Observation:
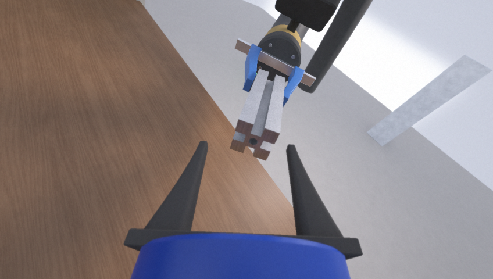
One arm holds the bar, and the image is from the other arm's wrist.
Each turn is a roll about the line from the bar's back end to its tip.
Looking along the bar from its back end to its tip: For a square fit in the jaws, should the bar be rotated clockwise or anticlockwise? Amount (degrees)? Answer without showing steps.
7 degrees anticlockwise

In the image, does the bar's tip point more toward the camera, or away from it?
toward
